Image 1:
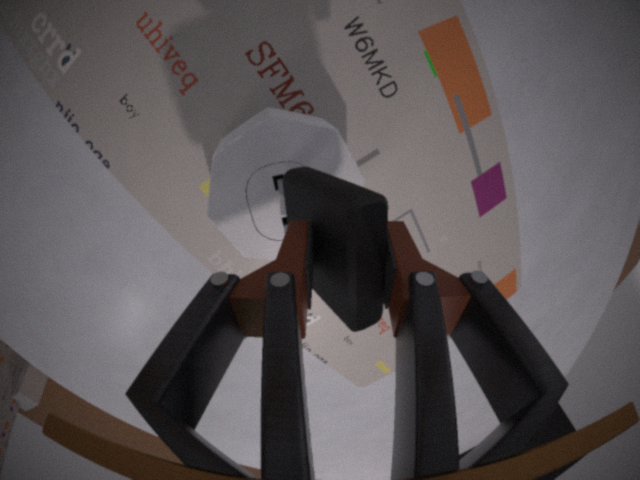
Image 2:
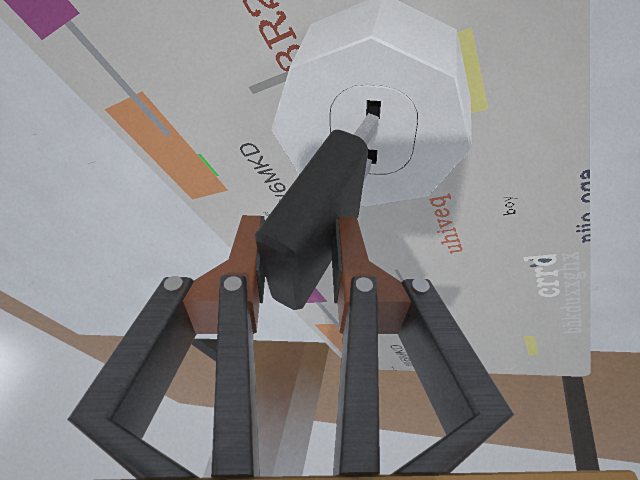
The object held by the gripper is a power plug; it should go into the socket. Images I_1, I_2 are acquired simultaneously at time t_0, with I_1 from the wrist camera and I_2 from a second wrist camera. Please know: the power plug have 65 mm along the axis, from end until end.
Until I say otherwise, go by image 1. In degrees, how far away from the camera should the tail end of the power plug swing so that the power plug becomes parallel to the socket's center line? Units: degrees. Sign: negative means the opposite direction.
5

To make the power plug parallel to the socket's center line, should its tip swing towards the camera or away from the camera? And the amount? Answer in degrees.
Towards, 5 deg

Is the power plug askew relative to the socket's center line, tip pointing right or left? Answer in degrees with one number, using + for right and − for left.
-17

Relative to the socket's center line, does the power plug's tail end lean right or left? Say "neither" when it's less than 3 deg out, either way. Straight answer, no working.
Right

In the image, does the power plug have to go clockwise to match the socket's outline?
No.

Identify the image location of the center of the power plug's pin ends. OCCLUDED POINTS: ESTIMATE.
[284, 208]

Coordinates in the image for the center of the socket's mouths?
[283, 203]

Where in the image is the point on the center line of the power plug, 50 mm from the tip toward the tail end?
[343, 252]

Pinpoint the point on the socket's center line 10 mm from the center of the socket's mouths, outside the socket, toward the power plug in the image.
[285, 212]

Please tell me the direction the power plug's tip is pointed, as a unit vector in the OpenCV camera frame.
[-0.47, -0.38, 0.80]

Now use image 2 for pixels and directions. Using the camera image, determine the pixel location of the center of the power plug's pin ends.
[369, 143]

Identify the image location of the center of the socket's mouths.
[371, 134]

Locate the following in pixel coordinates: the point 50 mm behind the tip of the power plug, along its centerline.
[303, 243]

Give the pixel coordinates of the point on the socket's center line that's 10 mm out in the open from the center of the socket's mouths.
[368, 151]

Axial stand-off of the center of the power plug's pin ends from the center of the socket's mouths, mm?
5.4 mm

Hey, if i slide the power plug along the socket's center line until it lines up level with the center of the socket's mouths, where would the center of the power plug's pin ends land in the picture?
[371, 134]

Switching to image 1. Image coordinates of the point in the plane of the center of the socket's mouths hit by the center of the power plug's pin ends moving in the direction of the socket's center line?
[283, 203]

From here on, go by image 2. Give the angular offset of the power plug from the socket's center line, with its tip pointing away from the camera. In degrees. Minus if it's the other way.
-7

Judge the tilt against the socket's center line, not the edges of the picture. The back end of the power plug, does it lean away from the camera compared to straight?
Yes
